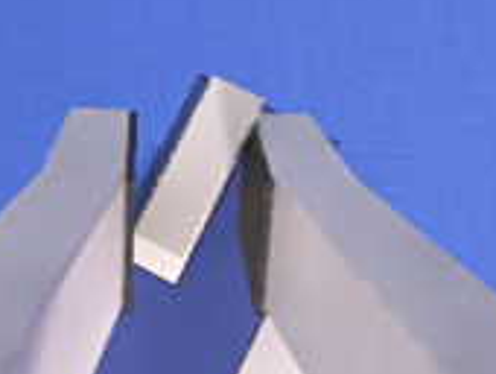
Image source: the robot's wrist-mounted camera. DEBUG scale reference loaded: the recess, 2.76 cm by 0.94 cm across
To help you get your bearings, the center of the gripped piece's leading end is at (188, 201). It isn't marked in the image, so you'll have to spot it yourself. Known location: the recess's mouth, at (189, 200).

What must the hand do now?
It's lined up and straight, so push it straight in.
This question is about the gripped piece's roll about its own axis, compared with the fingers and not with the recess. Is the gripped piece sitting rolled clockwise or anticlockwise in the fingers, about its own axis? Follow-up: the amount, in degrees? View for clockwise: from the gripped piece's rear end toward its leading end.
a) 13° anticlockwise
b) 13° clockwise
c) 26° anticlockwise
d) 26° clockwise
d
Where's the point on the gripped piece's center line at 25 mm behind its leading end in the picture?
(199, 165)
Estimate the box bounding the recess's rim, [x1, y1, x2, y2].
[126, 118, 248, 287]
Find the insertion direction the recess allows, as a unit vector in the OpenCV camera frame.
[-0.03, 0.34, 0.94]
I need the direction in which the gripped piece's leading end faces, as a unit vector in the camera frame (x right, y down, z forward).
[-0.03, 0.34, 0.94]
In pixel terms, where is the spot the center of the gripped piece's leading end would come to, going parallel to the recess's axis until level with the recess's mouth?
(188, 201)
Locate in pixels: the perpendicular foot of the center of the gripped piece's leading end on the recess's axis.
(189, 200)
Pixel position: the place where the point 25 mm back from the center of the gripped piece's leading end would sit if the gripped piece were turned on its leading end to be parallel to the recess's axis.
(199, 165)
